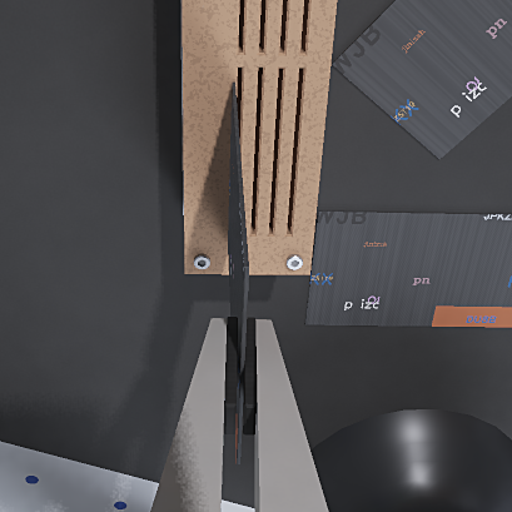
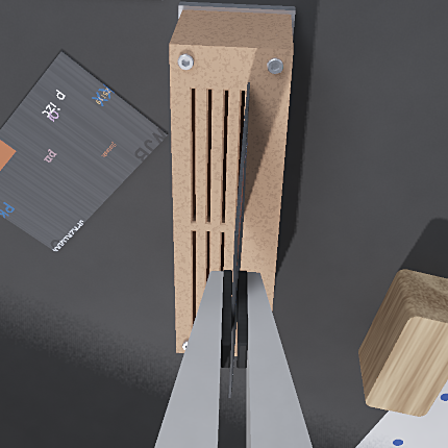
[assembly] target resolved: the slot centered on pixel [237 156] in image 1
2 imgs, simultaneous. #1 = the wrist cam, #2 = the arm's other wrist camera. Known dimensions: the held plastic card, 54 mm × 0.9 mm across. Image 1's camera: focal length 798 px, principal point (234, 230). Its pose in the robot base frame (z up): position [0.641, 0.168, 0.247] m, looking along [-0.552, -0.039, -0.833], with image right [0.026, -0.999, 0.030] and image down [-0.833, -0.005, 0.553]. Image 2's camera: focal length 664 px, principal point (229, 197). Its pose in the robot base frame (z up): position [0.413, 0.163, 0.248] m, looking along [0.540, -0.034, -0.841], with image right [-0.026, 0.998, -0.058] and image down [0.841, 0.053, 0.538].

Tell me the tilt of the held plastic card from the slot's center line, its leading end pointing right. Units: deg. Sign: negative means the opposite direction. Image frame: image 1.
0.1

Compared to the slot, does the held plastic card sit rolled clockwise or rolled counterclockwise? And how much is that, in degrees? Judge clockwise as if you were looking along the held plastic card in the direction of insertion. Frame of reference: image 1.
0.0°

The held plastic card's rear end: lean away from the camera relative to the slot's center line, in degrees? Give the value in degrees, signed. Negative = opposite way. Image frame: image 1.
-0.1

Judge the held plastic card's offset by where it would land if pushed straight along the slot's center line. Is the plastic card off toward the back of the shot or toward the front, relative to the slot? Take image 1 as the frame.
Toward the back

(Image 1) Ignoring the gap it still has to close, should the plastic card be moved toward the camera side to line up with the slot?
Yes
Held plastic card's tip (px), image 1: (231, 168)
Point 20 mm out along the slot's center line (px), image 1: (239, 192)
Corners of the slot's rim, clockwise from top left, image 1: (237, 72), (242, 72), (236, 231), (232, 231)
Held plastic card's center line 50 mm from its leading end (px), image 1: (236, 269)
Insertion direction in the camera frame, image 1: [-0.03, -0.55, 0.83]
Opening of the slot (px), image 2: (240, 162)
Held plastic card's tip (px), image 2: (245, 153)
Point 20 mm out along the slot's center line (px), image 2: (237, 191)
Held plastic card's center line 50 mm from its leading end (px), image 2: (239, 237)
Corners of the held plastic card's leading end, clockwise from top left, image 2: (247, 86), (249, 86), (244, 213), (241, 213)
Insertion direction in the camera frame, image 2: [0.06, -0.54, 0.84]
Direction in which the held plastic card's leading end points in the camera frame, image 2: [0.06, -0.54, 0.84]
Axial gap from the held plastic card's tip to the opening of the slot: 0.2 mm
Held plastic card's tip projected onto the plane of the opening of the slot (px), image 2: (245, 153)
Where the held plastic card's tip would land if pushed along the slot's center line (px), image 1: (231, 168)

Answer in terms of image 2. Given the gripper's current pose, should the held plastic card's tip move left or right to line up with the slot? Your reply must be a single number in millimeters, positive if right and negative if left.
-1.5

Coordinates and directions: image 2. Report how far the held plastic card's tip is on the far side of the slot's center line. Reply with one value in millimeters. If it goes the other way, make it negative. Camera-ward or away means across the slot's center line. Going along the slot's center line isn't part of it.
-3.7
